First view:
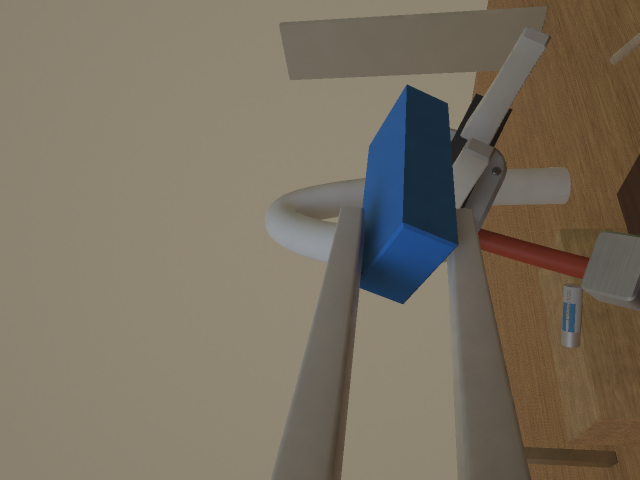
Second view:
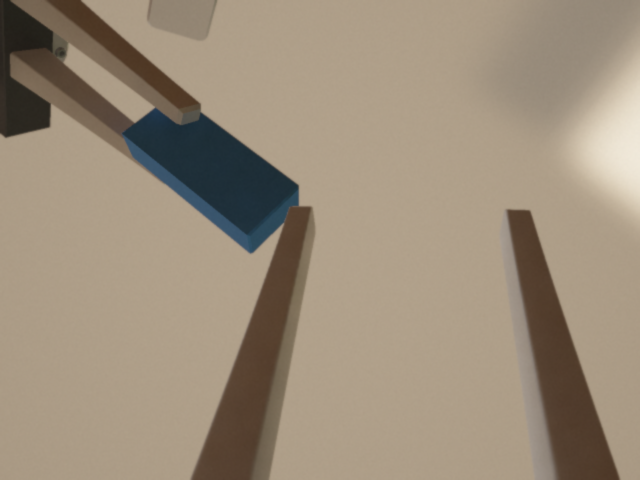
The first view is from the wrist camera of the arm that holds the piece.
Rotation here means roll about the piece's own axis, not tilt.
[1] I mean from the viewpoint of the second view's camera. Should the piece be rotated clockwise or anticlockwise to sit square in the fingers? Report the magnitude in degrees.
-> 28 degrees clockwise
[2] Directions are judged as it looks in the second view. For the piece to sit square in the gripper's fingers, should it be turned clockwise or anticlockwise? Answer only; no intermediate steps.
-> Clockwise
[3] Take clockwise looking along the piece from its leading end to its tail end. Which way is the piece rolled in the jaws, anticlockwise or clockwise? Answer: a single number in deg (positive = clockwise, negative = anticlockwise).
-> -28
